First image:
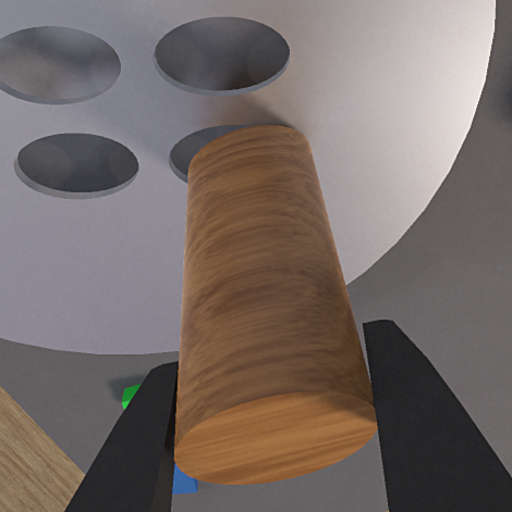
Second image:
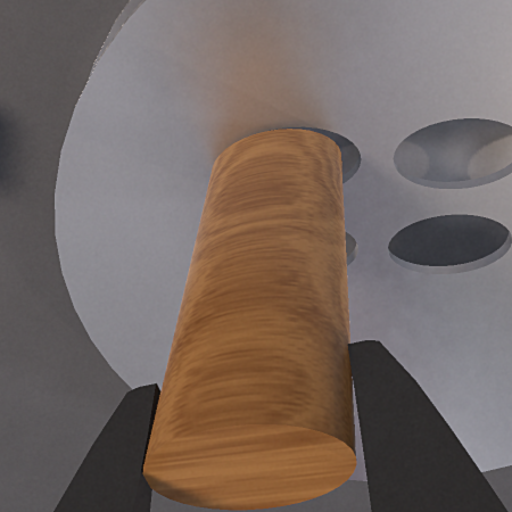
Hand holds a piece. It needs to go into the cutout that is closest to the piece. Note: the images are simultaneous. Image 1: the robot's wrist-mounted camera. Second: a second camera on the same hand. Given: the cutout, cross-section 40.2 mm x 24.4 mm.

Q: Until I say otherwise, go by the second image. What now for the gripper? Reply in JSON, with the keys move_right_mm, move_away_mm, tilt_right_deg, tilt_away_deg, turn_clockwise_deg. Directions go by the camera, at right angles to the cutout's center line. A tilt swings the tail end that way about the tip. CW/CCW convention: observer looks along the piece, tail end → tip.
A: {"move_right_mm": 5.6, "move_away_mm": 0.4, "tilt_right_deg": 4, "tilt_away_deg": 1, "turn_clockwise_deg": 13}
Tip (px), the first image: (249, 161)
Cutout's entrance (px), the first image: (231, 159)
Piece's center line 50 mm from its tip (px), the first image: (258, 257)
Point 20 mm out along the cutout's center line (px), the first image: (228, 192)
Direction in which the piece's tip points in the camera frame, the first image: [-0.07, -0.53, 0.84]
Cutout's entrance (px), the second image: (294, 163)
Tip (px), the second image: (275, 165)
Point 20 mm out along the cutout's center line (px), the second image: (297, 200)
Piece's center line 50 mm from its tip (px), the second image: (265, 270)
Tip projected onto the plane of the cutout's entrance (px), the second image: (275, 163)
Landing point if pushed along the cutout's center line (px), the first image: (249, 159)
